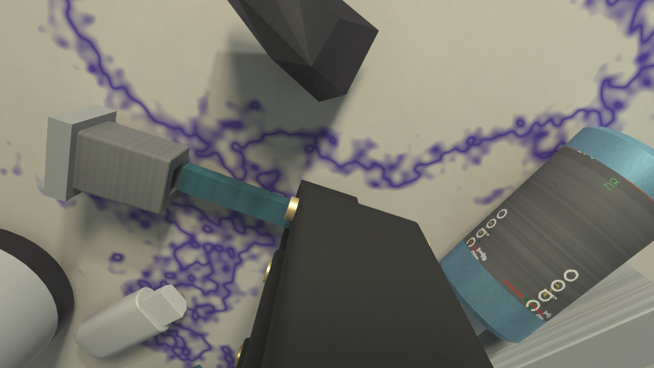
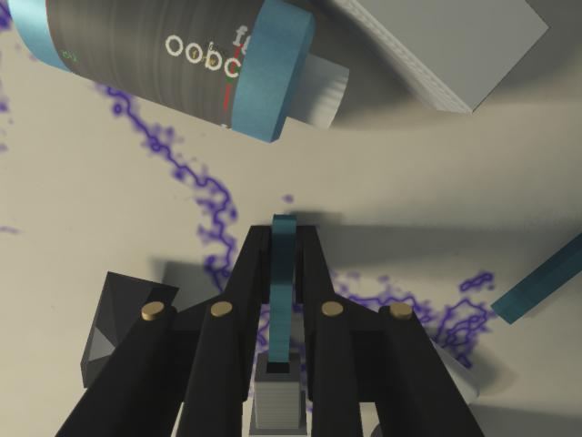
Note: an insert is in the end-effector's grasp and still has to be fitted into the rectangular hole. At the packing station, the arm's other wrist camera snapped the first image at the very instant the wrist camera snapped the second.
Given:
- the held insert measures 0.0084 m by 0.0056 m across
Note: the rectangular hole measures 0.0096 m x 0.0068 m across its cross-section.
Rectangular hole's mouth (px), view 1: [175, 179]
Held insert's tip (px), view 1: [182, 175]
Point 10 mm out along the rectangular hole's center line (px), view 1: [206, 189]
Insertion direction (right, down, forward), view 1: [-0.94, -0.31, -0.12]
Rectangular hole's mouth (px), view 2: [278, 366]
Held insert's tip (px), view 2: [278, 357]
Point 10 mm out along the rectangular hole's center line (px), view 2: [277, 347]
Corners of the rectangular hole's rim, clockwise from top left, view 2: [267, 360], [289, 360], [289, 373], [266, 373]
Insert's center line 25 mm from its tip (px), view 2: [280, 309]
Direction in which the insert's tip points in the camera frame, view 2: [-0.05, 0.93, 0.36]
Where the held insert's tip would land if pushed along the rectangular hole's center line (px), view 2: [278, 358]
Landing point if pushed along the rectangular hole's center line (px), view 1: [181, 175]

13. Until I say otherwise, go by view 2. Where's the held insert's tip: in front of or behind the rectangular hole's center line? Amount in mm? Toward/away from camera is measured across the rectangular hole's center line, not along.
Behind, 4.5 mm

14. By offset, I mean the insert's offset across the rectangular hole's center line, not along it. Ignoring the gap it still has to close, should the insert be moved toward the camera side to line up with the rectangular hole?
Yes

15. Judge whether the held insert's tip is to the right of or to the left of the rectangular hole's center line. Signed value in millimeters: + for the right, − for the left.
0.3

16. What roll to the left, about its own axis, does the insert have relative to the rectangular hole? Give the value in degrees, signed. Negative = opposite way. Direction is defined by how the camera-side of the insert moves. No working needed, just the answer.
0

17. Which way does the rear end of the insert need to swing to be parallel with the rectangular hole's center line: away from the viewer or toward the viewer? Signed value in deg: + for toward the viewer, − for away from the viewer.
0

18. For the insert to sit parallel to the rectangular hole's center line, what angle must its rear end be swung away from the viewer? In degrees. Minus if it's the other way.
0

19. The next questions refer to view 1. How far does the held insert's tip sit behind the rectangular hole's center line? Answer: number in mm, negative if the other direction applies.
4.0

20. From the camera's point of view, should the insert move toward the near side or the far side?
Toward the near side.
